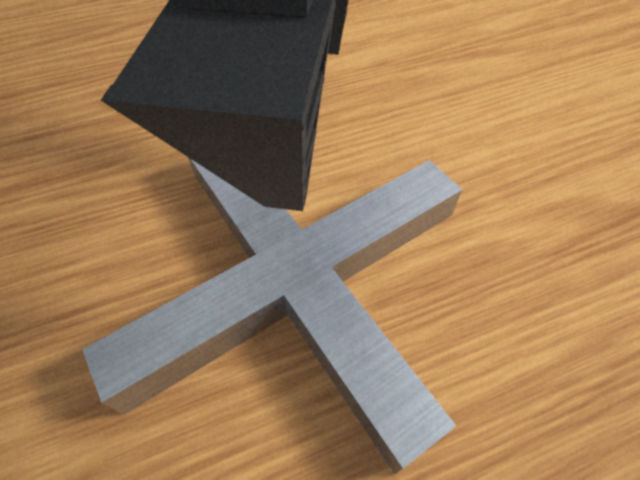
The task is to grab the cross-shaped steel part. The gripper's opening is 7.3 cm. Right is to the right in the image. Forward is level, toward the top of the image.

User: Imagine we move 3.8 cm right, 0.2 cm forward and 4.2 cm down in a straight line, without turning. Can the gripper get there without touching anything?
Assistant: Yes.
